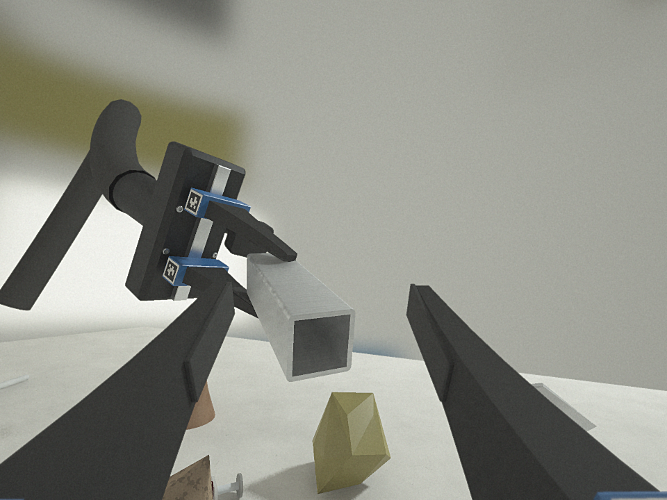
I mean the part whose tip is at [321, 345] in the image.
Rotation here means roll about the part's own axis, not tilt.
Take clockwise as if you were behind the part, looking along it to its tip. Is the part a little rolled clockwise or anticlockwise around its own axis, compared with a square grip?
Clockwise

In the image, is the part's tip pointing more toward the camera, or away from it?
Toward

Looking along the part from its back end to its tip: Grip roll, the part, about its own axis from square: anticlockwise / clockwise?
Clockwise

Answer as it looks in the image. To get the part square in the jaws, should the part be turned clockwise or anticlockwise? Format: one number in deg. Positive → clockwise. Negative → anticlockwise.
18
